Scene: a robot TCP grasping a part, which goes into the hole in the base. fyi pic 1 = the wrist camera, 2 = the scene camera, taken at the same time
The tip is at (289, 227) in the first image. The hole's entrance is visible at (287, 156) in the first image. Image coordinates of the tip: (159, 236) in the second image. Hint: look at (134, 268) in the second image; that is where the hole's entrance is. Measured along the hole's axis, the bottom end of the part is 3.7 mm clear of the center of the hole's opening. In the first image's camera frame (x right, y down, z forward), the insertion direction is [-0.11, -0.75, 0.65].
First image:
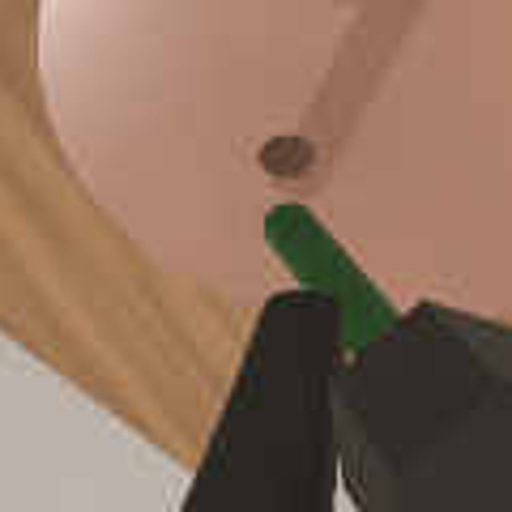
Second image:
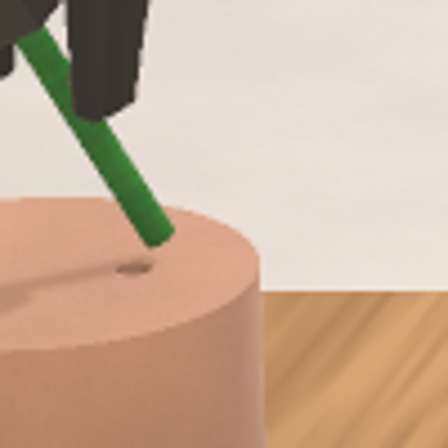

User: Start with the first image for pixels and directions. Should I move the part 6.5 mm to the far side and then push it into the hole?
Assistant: No. That move goes the wrong way. Tilt the part's tail end 13° left and 26° to the far side, pivoting on its tip. Shift the part 6.5 mm to the near side. Then slide it straight in.
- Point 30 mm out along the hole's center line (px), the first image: (302, 384)
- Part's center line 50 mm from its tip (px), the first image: (450, 428)
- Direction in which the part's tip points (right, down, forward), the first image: [-0.33, -0.36, 0.87]
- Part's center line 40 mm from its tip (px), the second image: (38, 46)
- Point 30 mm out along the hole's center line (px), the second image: (126, 90)
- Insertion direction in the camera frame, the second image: [0.06, 0.93, 0.36]
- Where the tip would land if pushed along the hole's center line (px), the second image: (160, 257)
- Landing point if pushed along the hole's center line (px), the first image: (287, 202)
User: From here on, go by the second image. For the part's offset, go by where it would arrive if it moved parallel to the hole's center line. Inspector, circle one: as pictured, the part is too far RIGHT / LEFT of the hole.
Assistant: Right
